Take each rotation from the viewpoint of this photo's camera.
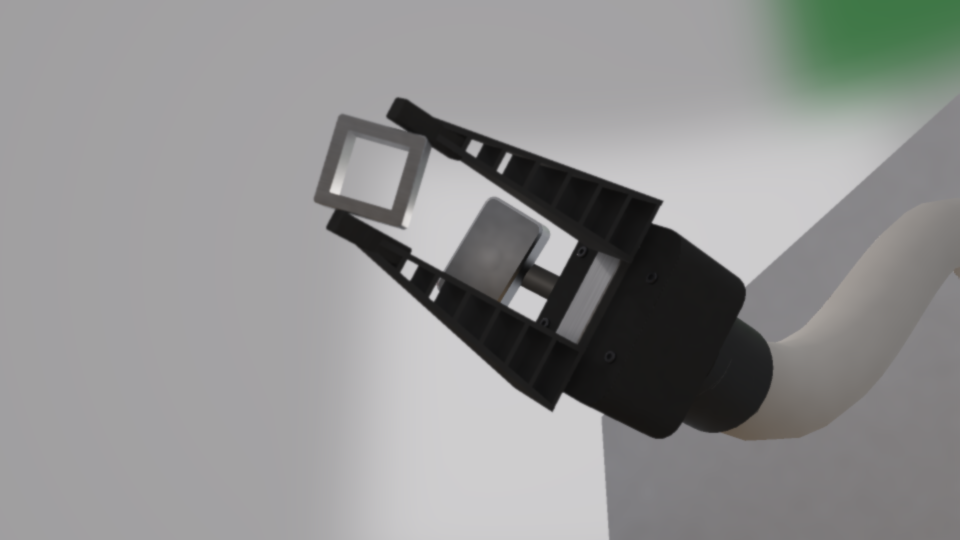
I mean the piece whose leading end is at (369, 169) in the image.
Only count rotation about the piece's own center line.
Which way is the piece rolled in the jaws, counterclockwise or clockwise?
counterclockwise
